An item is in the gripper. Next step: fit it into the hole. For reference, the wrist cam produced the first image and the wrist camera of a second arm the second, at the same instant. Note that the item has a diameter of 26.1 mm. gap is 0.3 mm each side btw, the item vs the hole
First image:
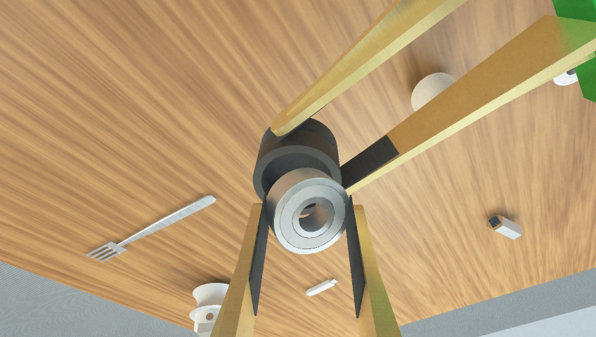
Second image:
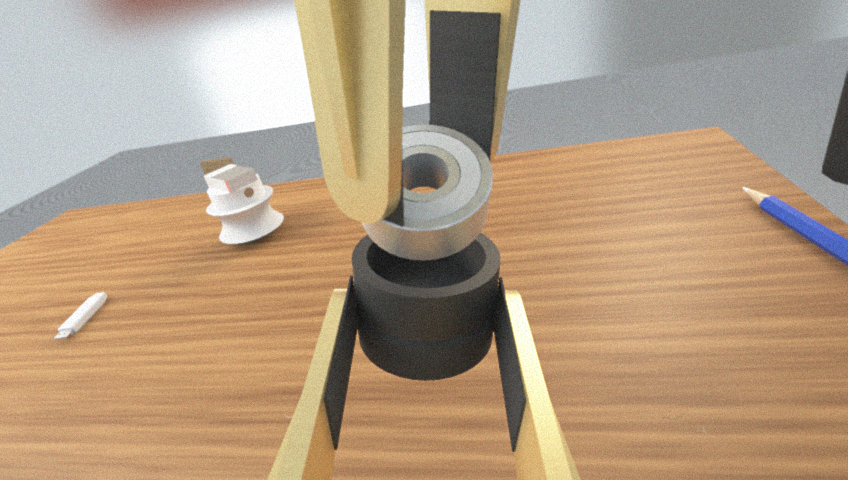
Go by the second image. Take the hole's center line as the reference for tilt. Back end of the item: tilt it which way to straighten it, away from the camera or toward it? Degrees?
Away from the camera, 27°
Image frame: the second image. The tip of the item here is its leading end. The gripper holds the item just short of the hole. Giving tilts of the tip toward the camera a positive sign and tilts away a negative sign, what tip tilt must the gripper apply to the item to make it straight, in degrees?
+27°
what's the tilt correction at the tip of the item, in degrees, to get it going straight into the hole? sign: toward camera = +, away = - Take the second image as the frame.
+27°
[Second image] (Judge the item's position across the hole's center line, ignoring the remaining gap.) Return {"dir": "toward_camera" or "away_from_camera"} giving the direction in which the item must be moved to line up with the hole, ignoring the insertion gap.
{"dir": "away_from_camera"}
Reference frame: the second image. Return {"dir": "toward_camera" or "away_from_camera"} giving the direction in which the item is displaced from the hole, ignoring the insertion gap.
{"dir": "toward_camera"}
